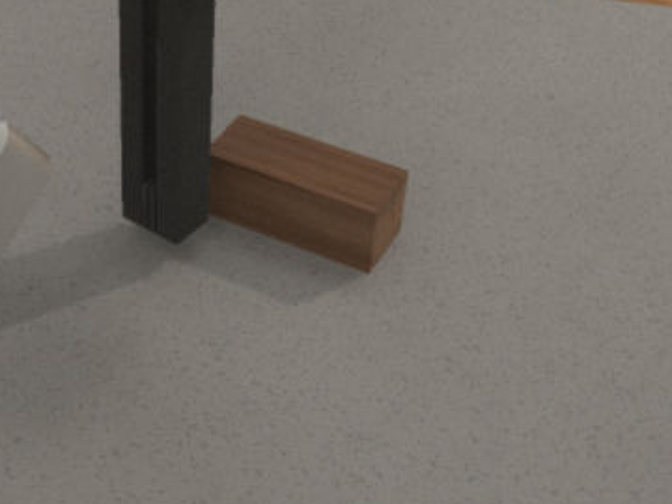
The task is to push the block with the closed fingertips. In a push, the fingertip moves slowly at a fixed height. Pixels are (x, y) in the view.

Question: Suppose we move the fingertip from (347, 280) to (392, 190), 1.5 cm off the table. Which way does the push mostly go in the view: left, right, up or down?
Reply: up

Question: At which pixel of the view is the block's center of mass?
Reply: (302, 191)

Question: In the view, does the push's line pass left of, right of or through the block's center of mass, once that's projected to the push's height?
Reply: Right of it

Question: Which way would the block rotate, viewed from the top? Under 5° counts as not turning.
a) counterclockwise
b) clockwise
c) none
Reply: a
